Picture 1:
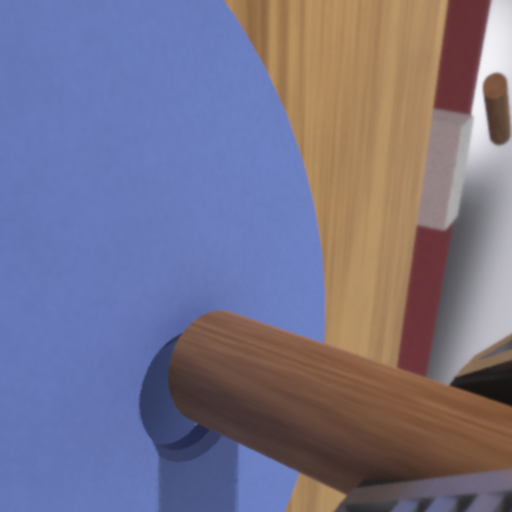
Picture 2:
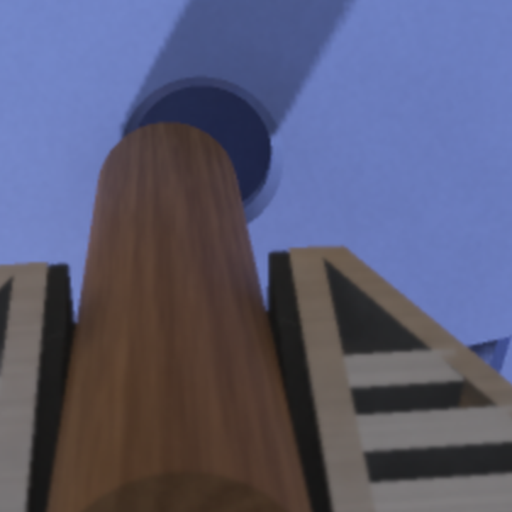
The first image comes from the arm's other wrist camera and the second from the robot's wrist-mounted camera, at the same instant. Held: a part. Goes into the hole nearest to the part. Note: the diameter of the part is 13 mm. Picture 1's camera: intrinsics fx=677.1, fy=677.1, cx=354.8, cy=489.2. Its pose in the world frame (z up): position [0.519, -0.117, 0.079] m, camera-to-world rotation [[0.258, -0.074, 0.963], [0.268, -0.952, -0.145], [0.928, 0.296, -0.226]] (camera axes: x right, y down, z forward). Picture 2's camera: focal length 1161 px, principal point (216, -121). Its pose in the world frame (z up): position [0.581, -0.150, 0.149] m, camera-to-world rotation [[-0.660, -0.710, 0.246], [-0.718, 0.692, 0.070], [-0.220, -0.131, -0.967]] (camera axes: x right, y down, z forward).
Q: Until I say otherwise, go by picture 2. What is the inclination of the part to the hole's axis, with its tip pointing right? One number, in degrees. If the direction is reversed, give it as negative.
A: -5
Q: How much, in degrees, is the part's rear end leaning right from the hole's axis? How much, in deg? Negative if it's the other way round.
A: 5
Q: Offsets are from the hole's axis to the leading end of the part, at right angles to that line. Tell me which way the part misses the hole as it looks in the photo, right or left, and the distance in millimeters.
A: Left, 2.5 millimeters
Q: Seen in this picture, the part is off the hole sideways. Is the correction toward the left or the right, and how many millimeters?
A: Toward the right, 2.5 mm
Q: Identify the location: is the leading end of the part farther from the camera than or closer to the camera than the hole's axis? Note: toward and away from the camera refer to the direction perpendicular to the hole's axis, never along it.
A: farther
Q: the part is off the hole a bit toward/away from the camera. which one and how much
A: away, 3.1 mm
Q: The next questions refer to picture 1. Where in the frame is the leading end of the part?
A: (215, 368)
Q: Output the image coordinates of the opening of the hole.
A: (192, 397)
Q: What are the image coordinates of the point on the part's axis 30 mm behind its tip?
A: (438, 459)
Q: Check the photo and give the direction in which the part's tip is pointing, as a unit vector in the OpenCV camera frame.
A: [-0.77, -0.37, 0.52]
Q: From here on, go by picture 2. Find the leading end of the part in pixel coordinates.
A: (167, 191)
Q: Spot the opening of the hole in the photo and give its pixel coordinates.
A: (201, 157)
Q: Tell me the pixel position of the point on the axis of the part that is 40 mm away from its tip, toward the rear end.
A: (175, 418)
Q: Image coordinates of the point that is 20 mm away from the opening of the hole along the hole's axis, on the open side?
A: (188, 235)
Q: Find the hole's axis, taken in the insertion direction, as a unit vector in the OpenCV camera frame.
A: [0.04, -0.06, 1.00]
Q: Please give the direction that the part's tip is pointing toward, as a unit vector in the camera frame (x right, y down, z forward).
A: [-0.05, -0.06, 1.00]
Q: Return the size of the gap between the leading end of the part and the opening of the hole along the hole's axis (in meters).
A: 0.0021 m
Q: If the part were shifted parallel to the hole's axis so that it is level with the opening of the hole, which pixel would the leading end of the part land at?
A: (169, 183)
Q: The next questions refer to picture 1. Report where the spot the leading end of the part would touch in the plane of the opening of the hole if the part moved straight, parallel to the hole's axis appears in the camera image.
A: (202, 364)
